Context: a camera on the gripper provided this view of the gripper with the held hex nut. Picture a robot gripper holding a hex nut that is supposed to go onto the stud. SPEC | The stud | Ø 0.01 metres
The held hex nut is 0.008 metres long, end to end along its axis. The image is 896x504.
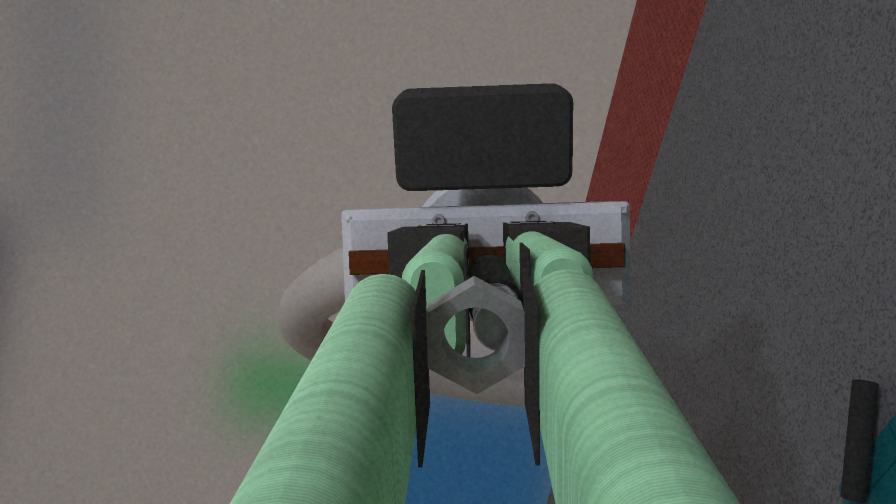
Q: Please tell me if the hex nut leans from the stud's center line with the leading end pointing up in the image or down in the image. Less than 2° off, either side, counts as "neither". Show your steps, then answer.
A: Leading end at [475, 327]
10 mm back along its center line: [475, 342]
If it were straight, that would be at [475, 337]
The difference has a component of 4.8 px down in the image
At about 6.11 px/mm, that's 4.8 / 6.11 = 0.8 mm
Its rear end leans asin(0.8 / 10) = 5° that way, so its leading end points up in the image
Final answer: up

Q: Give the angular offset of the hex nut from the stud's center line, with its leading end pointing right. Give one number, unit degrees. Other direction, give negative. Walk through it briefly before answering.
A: Leading end at [475, 327]
10 mm back along its center line: [475, 342]
If it were straight, that would be at [475, 337]
The difference has a component of 0.2 px right
At about 6.18 px/mm, that's 0.2 / 6.18 = 0.0 mm
Its rear end leans asin(0.0 / 10) = 0° that way
Final answer: 0

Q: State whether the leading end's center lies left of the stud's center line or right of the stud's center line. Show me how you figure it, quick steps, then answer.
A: Leading end at [475, 327], stud at [500, 325]
Gap along the axis ≈ 2.4 mm
Pushed straight on, it lands at [475, 325]
Its miss has a component of 25.1 px left
Scale that way ≈ 5.62 px/mm
Offset = 25.1 / 5.62 = 4.5 mm
Final answer: left
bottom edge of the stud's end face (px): [500, 351]
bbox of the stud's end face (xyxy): [473, 298, 527, 351]
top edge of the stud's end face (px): [500, 298]
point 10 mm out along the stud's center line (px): [502, 335]
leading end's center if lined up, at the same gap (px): [500, 327]
